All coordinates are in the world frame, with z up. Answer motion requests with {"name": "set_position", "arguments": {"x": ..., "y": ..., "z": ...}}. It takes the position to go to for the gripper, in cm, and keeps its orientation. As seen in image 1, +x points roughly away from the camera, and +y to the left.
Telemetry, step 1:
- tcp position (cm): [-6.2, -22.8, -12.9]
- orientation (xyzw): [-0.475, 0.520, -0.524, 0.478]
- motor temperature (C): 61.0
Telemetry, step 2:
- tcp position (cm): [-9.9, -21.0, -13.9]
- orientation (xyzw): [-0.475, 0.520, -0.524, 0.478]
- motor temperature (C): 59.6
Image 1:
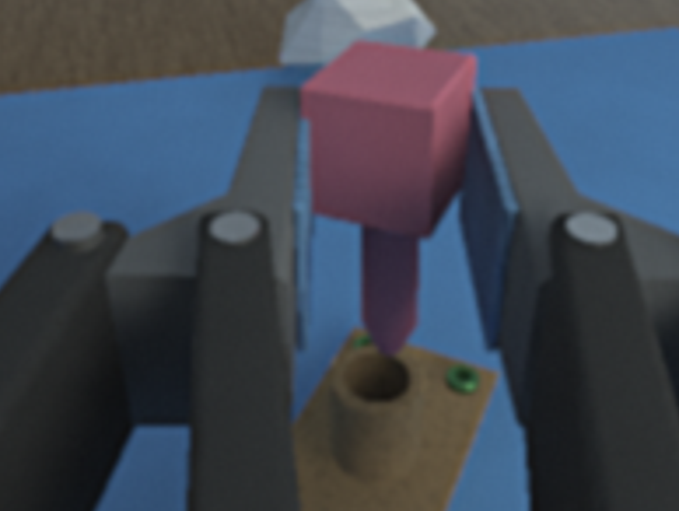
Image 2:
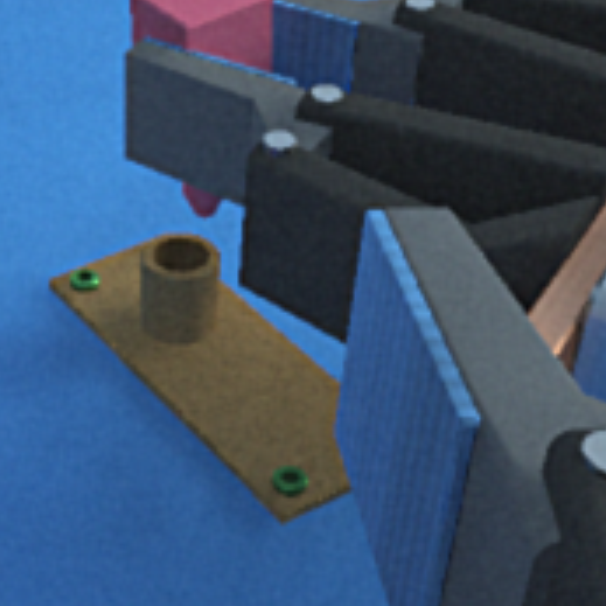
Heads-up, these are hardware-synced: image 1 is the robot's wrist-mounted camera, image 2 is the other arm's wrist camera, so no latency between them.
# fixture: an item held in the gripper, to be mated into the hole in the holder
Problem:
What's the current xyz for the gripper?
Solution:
[-9.9, -21.0, -13.9]
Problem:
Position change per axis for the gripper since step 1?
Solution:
[-3.7, 1.8, -1.0]
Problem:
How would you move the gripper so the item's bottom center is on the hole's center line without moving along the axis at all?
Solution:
{"name": "set_position", "arguments": {"x": -9.5, "y": -20.9, "z": -13.9}}
